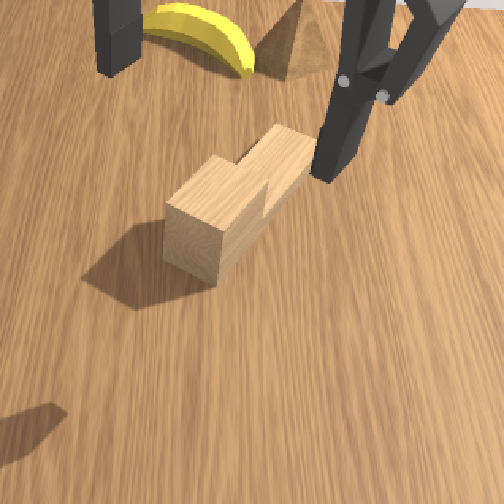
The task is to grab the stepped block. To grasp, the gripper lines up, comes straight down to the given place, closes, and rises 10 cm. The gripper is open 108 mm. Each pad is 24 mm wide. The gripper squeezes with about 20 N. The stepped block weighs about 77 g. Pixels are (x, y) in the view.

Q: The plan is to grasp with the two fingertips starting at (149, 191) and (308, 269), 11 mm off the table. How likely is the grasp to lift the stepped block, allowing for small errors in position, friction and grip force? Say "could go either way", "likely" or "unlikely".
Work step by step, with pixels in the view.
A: Way in: clear.
The fingers overlap it by 35 mm from their tips.
Width at the pads: 36 mm
Once gripped, the pads press on it head-on.
Weight: about 77 g
Center of mass: (234, 203), 15 mm horizontally from the middle of where it's gripped
The pads can hold that.
Answer: likely
